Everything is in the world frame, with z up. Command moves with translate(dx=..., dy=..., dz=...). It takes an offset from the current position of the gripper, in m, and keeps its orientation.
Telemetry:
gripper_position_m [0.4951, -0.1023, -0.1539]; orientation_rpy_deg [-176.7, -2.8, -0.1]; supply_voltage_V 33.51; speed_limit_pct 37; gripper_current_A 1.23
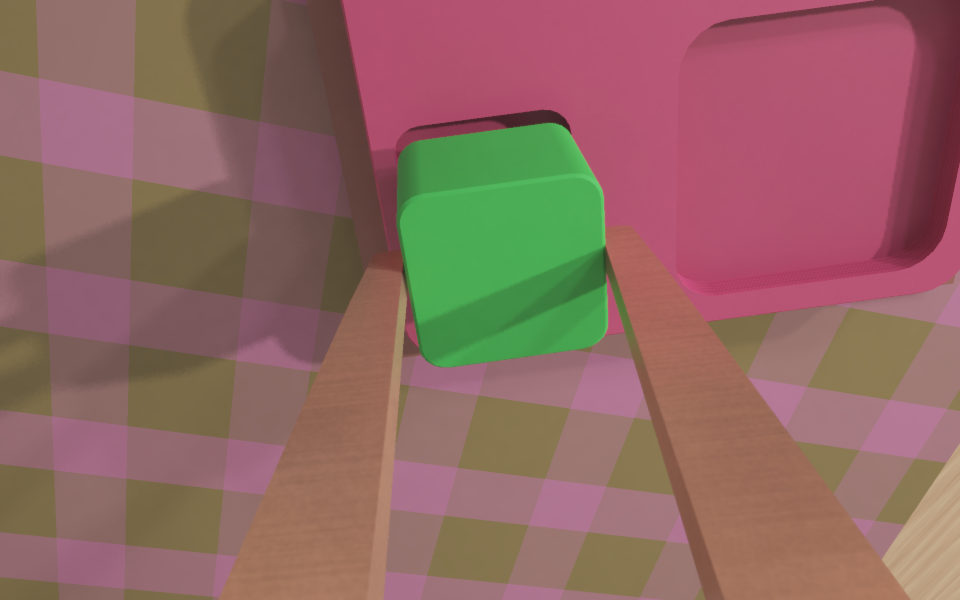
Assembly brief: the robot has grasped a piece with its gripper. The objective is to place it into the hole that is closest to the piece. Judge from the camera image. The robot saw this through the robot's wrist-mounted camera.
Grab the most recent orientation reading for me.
[-176.7, -2.8, -0.1]
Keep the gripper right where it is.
translate(dx=0.0000, dy=0.0000, dz=0.0000)
